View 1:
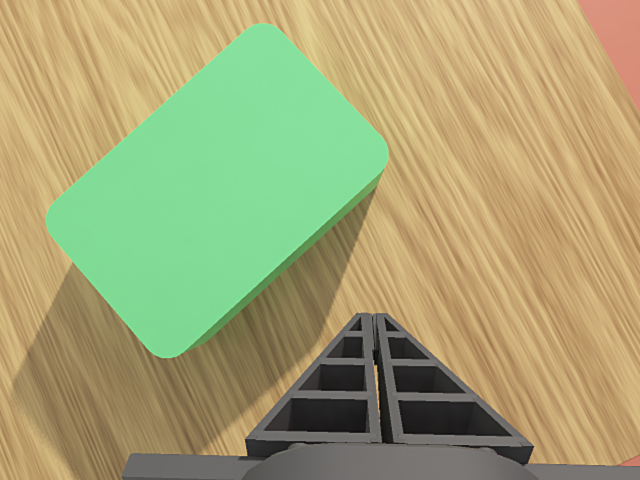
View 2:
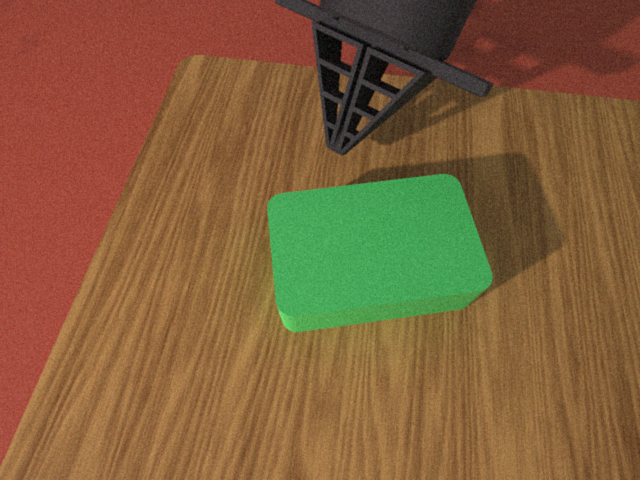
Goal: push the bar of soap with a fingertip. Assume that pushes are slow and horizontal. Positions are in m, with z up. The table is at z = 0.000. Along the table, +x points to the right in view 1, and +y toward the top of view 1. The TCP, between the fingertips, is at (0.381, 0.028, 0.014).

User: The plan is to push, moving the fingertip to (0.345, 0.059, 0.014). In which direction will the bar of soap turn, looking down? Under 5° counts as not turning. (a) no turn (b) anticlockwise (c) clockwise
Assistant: a
